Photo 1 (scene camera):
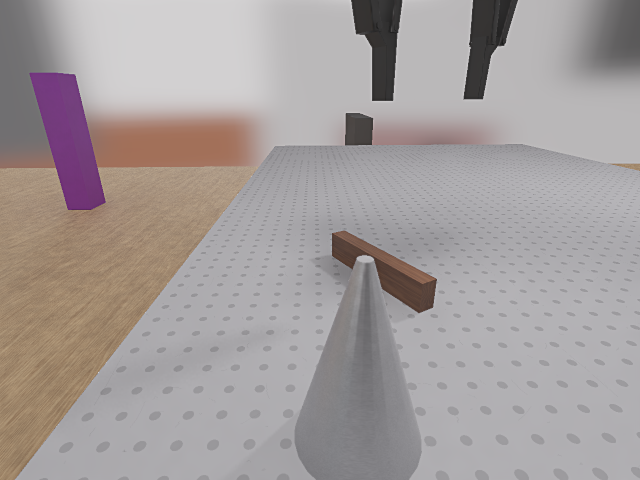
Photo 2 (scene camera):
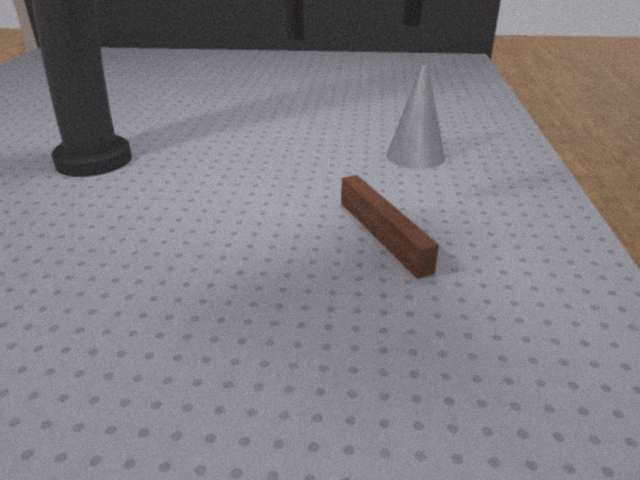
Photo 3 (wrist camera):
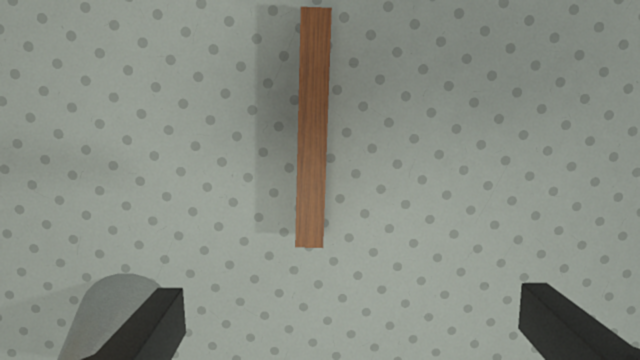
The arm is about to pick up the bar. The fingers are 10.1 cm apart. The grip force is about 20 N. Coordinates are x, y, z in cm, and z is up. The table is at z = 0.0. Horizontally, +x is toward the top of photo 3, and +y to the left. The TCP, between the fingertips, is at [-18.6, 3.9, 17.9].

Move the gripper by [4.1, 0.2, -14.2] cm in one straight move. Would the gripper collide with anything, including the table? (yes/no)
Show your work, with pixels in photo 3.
Path of the gripper's tip: [352, 308] to [330, 132]
Height above the table: 17.9 cm to 3.7 cm
Nothing is in the way.
Answer: no

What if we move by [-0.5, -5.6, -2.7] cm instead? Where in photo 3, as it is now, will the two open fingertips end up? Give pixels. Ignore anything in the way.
[362, 288] and [639, 284]

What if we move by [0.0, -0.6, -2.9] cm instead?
[223, 273] and [500, 269]

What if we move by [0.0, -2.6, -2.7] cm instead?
[279, 275] and [560, 272]

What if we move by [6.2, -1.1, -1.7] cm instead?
[226, 101] and [548, 97]

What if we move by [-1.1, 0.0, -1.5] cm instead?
[199, 319] and [497, 315]

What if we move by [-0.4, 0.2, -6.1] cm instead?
[220, 252] and [453, 249]
